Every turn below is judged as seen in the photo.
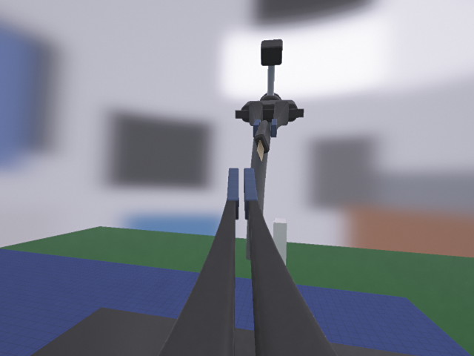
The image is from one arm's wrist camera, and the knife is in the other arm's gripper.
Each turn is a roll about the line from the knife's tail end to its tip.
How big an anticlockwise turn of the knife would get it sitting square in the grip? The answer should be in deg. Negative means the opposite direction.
-21
